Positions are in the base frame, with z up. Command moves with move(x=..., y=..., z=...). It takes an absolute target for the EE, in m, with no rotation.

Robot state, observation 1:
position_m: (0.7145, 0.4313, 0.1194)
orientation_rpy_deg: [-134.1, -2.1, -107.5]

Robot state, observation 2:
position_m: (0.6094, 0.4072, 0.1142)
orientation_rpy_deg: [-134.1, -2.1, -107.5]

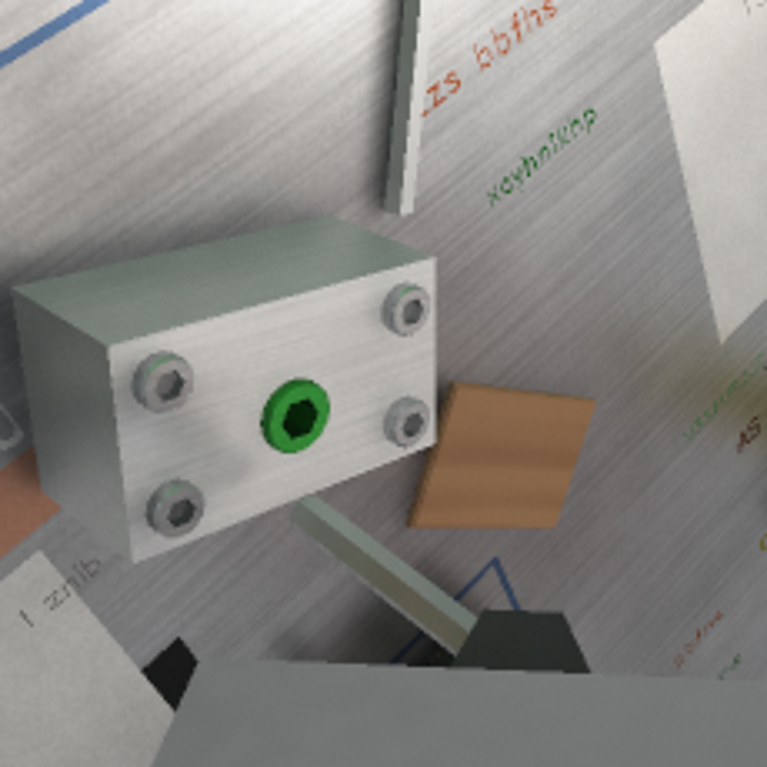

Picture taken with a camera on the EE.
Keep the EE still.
move(x=0.6094, y=0.4072, z=0.1142)
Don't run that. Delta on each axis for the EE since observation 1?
(-0.1051, -0.0241, -0.0052)
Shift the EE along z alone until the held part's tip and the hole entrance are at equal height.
move(x=0.6094, y=0.4072, z=0.1042)
